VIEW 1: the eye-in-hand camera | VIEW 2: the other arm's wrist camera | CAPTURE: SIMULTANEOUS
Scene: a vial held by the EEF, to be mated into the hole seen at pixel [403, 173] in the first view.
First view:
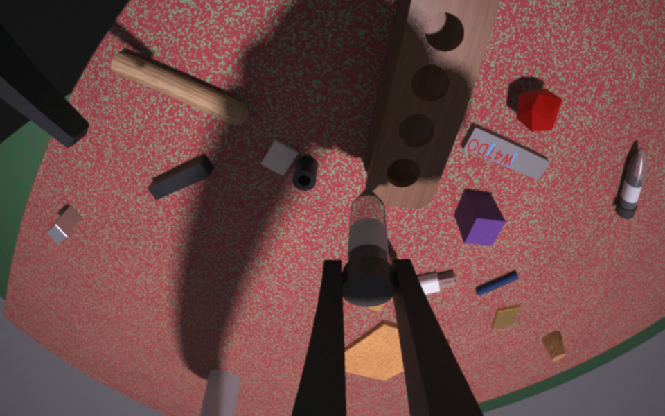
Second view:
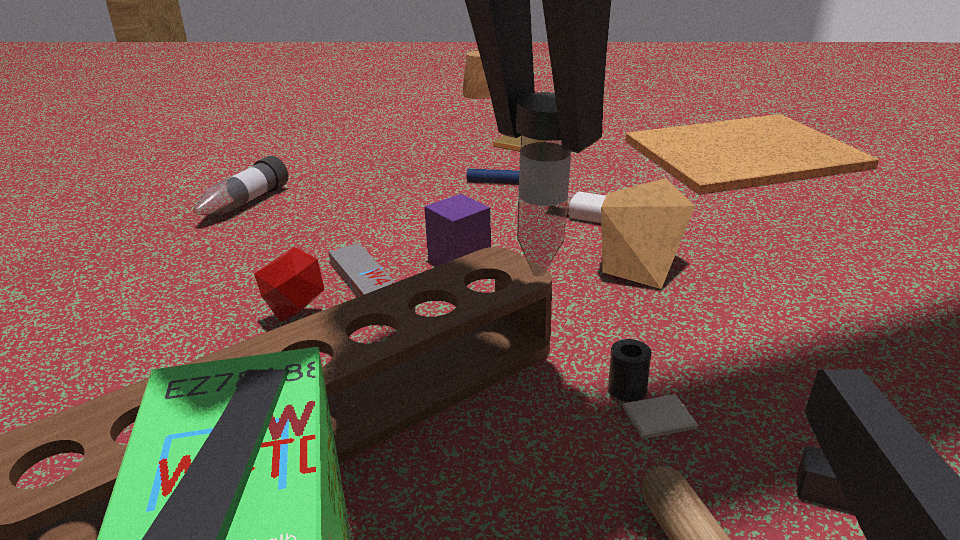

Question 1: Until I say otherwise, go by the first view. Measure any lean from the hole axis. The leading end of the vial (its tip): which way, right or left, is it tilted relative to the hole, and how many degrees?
Right, 2°

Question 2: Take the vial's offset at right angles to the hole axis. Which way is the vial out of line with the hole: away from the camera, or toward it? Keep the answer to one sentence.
It is out of line away from the camera.

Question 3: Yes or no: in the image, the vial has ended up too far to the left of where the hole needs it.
Yes
